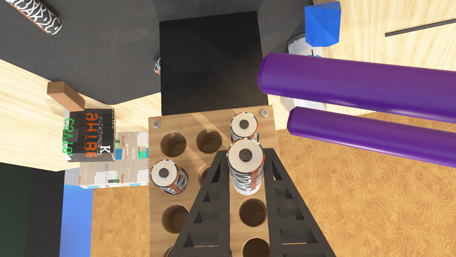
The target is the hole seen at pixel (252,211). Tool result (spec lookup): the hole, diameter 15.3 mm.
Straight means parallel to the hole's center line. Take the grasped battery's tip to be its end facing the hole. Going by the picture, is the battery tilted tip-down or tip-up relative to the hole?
tip-down

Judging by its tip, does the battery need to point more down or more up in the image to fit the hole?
up

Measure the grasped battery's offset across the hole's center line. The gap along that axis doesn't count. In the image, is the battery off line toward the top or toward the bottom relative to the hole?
Toward the top

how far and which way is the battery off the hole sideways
2.7 mm left
